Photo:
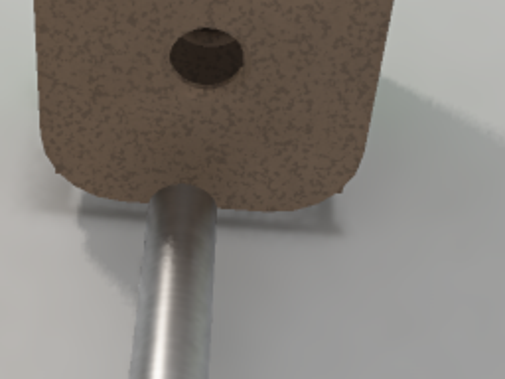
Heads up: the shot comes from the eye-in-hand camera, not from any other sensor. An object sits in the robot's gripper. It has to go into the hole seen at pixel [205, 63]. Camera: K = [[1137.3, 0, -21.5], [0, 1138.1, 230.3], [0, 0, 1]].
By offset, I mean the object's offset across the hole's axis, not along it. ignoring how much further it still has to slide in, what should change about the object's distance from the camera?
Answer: make it closer
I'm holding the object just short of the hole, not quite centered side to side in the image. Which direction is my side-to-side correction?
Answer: Rightward.
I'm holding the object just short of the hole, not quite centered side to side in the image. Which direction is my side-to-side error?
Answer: Leftward.
